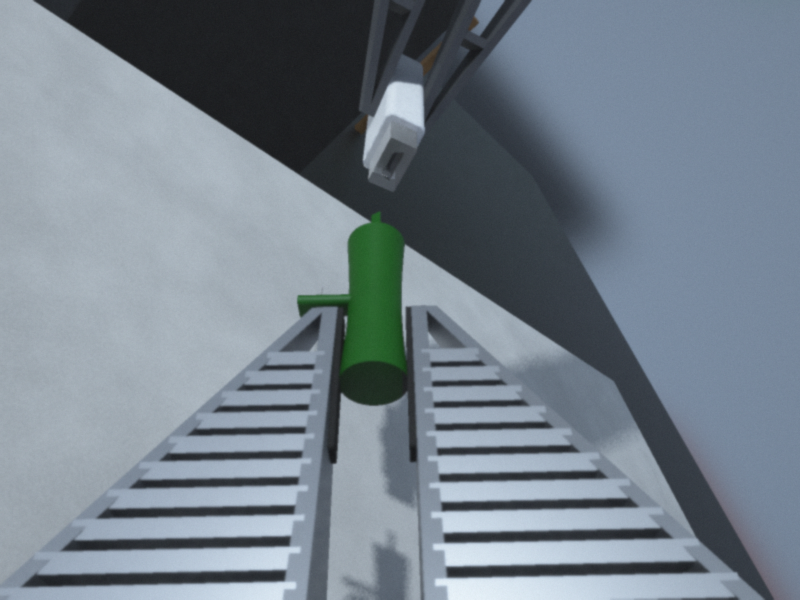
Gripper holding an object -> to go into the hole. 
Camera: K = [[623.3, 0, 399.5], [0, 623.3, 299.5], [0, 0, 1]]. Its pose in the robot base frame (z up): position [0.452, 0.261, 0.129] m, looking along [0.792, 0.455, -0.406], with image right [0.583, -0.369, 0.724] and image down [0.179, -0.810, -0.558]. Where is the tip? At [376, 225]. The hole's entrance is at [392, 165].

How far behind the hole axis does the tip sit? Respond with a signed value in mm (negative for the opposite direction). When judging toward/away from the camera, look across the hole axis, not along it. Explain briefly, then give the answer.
Tip at [376, 225], hole at [392, 165]
Gap along the axis ≈ 12.7 mm
Pushed straight in, it lands at [379, 189]
Its miss has a component of 24.5 px away from the viewer
Scale that way ≈ 4.29 px/mm
Offset = 24.5 / 4.29 = 5.7 mm
Answer: +5.7
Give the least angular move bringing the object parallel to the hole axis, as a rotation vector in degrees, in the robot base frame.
[-1, 1, -4]
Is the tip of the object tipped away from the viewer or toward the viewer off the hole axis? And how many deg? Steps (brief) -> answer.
Tip at [376, 225]
30 mm back along its center line: [374, 346]
If it were straight, that would be at [367, 338]
The difference has a component of 7.3 px away from the viewer
At about 4.42 px/mm, that's 7.3 / 4.42 = 1.7 mm
Its back end leans asin(1.7 / 30) = 3° that way, so its tip points toward the viewer
Answer: 3° toward
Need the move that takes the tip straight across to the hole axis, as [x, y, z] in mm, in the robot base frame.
[-2.1, 0.6, 5.8]
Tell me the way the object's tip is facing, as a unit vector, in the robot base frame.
[0.42, 0.90, 0.10]
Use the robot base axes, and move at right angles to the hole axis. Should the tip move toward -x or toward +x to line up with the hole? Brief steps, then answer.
Move to the right ≈ 2.3 mm, along [0.62, -0.40, 0.67]
Move away from the viewer ≈ -5.7 mm, along [0.62, -0.26, -0.74]
x: 2.3 × 0.62 + -5.7 × 0.62 = -2.1 mm
Answer: -x
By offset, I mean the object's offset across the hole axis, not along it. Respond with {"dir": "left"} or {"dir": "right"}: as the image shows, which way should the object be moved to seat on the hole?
{"dir": "right"}
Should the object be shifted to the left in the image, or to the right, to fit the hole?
It should be shifted to the right.
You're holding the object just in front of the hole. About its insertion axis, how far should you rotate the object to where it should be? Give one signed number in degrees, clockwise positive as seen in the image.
+27°
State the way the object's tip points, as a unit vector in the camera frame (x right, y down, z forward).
[-0.02, -0.72, 0.70]
